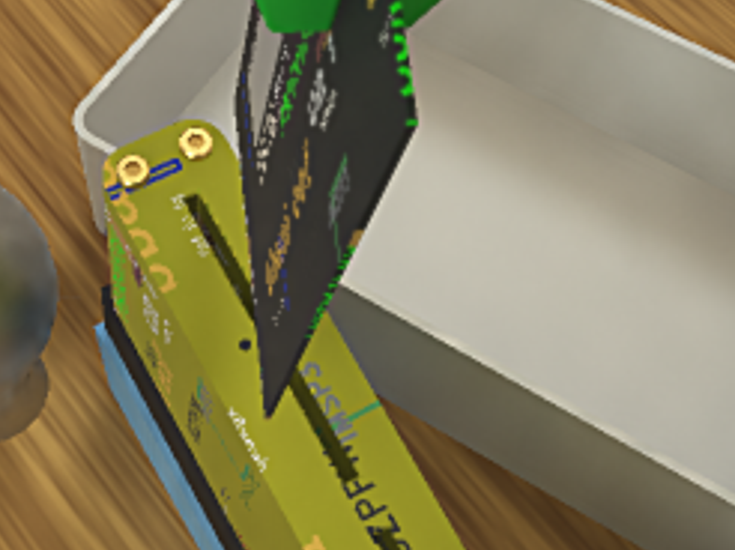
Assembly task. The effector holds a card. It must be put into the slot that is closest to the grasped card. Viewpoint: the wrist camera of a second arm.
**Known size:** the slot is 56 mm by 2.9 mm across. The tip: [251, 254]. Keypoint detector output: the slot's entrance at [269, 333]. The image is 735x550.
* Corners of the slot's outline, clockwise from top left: [183, 198], [198, 191], [359, 475], [344, 483]
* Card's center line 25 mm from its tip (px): [272, 179]
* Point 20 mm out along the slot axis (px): [283, 289]
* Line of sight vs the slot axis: 20°
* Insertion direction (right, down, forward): [-0.10, 0.26, 0.96]
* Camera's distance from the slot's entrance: 18.4 cm
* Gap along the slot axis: 13 mm
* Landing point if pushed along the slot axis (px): [244, 284]
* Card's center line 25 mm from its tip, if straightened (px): [267, 181]
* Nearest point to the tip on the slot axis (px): [278, 306]
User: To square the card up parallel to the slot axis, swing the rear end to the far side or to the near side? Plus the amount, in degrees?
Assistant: 1° to the near side
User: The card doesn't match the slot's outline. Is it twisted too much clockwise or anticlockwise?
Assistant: clockwise
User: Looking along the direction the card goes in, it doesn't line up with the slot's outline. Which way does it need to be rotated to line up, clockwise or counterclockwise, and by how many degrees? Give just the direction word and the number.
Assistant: counterclockwise 24
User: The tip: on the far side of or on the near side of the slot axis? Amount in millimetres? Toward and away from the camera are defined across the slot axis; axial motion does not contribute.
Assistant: 7 mm to the far side
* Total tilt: 2°
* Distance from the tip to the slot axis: 9 mm
